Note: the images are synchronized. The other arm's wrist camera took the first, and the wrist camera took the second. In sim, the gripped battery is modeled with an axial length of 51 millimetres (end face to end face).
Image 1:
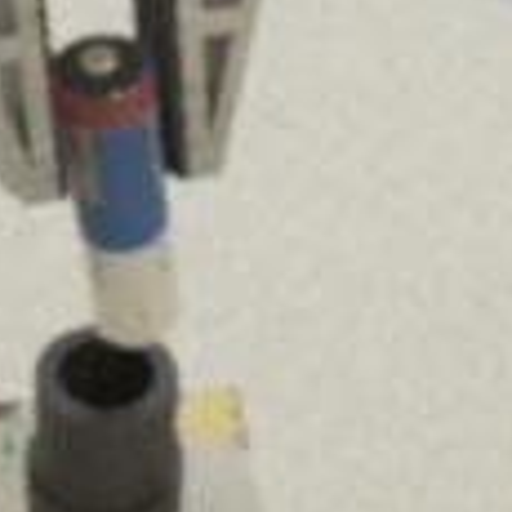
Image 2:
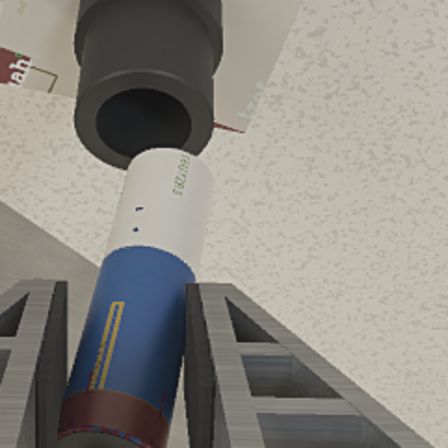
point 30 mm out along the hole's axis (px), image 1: [109, 236]
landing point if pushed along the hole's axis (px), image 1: [135, 367]
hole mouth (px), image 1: [106, 372]
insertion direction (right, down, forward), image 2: [0.06, -0.68, 0.73]
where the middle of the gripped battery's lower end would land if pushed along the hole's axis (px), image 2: [172, 127]
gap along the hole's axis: 12.5 mm
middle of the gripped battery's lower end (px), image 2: [170, 178]

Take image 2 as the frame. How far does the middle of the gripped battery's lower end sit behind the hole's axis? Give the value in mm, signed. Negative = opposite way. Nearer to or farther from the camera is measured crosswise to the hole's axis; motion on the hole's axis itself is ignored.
0.2
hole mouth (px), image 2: [143, 125]
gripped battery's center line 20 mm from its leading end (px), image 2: [149, 273]
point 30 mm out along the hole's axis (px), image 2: [135, 259]
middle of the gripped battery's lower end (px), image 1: [137, 313]
